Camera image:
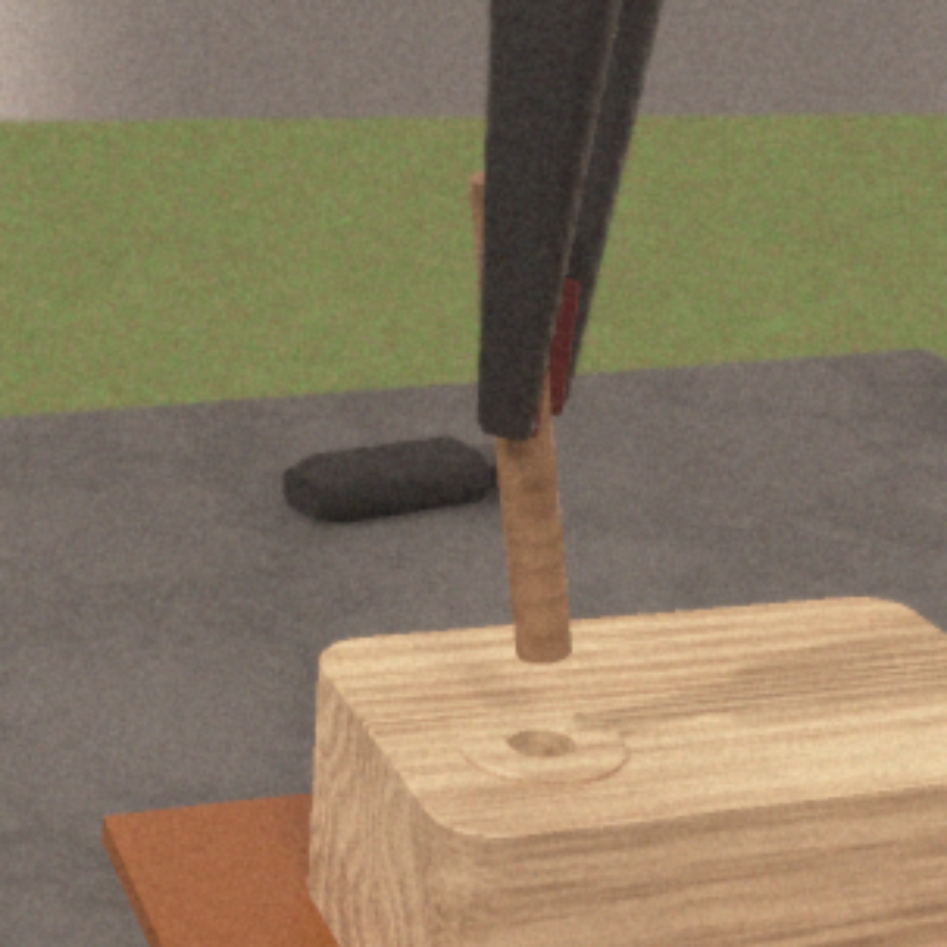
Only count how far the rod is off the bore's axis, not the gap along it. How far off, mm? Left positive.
0.7 mm
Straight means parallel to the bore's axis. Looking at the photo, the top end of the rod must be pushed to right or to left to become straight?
right
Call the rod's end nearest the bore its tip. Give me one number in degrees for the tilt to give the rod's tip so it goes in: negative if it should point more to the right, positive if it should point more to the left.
+9°
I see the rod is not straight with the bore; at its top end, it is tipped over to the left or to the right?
It is tipped to the left.
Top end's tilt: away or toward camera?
toward
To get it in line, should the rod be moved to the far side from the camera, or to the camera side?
To the camera side, 1.9 mm.
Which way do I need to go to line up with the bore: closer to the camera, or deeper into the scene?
Closer to the camera.
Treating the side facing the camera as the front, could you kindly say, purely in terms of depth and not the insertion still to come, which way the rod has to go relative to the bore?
Toward the front
